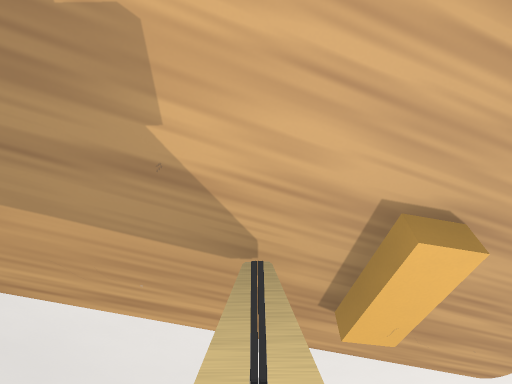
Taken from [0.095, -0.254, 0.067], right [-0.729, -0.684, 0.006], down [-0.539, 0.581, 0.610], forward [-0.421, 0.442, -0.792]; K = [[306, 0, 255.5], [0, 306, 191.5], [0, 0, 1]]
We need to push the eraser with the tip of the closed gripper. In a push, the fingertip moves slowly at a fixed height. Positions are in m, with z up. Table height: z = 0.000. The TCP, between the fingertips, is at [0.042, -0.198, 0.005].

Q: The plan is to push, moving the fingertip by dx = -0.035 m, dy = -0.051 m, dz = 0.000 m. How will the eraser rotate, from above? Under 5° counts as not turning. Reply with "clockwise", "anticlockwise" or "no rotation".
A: clockwise
